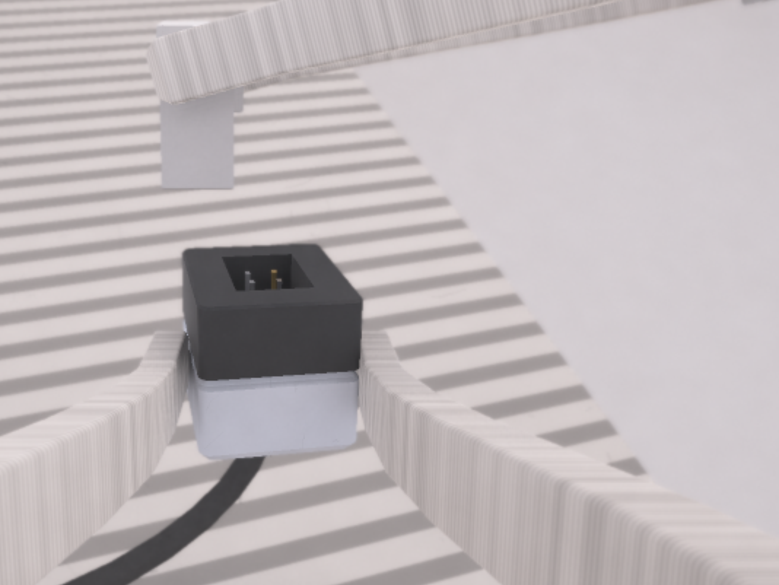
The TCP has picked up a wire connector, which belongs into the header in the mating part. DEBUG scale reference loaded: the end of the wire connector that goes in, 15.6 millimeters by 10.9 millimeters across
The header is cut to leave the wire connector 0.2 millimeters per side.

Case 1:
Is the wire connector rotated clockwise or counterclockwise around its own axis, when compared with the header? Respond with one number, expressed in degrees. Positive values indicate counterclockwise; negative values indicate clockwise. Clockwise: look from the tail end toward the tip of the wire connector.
-8

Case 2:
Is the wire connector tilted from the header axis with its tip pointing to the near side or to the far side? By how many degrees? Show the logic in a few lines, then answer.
If it were straight, the wire connector would be seen about 78° from end-on
It's seen about 78° from end-on
Its tail end leans 78 - 78 = 0°
Answer: 0°

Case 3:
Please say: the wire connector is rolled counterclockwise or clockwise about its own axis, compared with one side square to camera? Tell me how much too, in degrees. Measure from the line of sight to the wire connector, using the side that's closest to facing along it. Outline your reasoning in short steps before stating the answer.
Across its tip, its midline runs from [165, 178] to [233, 179]
Square to the camera, that would run from [165, 179] to [233, 179]
So it's rolled about 2° clockwise
Answer: 2° clockwise

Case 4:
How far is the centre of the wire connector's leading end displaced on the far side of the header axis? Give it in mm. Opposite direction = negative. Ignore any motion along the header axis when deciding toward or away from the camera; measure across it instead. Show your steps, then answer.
Tip at [199, 179], header at [265, 271]
Gap along the axis ≈ 11.4 mm
Pushed straight in, it lands at [199, 247]
Its miss has a component of 24.0 px to the far side
Scale that way ≈ 1.95 px/mm
Offset = 24.0 / 1.95 = 12.3 mm
Answer: 12.3

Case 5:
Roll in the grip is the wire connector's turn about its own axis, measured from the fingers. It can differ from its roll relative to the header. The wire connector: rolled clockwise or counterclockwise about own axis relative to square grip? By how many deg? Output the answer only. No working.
10° counterclockwise
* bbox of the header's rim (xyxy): [221, 254, 314, 291]
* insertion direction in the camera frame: [-0.02, 0.96, 0.29]
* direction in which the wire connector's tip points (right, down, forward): [-0.02, 0.96, 0.29]
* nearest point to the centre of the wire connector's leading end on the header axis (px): [266, 197]
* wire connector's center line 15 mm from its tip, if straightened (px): [198, 84]
